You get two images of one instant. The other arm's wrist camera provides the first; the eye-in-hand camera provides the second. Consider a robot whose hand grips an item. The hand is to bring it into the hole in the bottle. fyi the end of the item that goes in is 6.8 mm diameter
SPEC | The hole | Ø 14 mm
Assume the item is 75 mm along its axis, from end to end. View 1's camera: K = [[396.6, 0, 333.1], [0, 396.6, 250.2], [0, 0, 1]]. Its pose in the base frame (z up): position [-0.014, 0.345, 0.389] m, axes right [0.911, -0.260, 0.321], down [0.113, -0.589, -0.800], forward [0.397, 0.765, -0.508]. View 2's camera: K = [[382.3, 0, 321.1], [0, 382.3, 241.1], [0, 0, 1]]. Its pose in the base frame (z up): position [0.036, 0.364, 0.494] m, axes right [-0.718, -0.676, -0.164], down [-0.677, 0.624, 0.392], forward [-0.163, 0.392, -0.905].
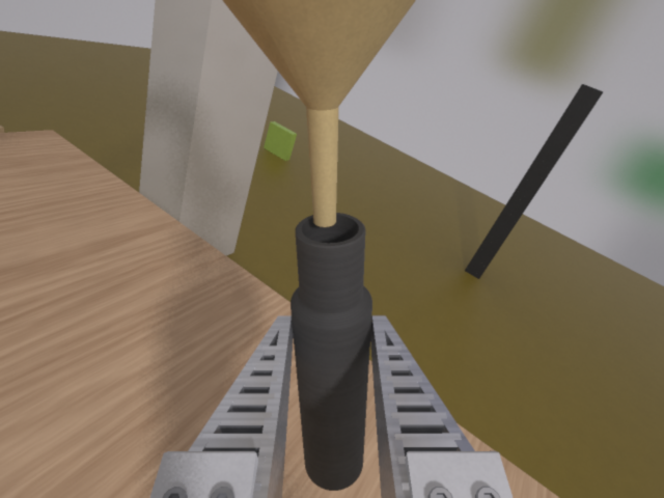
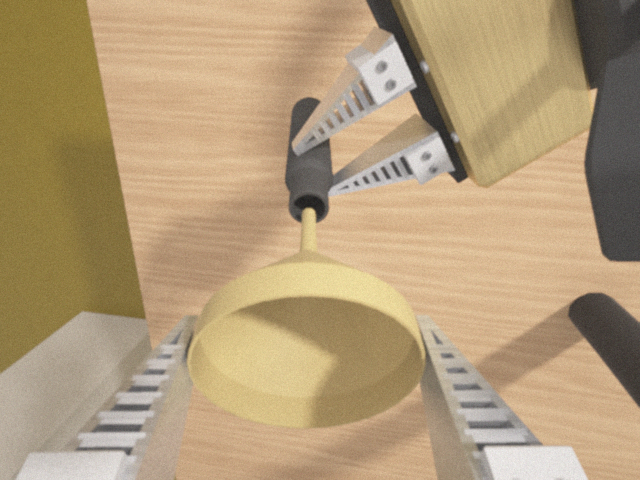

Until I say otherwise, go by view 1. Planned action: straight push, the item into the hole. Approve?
Yes. It's lined up and straight, so push it straight in.
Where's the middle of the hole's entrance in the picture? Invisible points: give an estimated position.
[330, 227]
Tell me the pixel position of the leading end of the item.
[324, 221]
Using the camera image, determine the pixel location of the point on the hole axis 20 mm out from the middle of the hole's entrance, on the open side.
[329, 147]
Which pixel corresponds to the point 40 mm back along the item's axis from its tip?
[321, 35]
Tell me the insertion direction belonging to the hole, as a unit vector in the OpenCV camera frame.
[0.01, 0.84, 0.55]
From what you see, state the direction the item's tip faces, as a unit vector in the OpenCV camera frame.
[0.01, 0.84, 0.55]
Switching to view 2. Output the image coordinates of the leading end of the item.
[308, 213]
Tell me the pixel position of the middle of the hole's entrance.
[308, 208]
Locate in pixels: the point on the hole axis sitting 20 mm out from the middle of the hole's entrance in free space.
[308, 238]
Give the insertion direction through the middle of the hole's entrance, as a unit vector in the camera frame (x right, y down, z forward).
[-0.02, -0.64, 0.77]
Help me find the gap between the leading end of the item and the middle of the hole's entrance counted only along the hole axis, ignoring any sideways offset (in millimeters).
1.3 mm
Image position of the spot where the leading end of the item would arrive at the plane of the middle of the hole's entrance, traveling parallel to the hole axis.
[308, 211]
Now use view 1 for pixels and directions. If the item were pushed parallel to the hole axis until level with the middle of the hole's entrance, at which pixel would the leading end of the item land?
[325, 226]
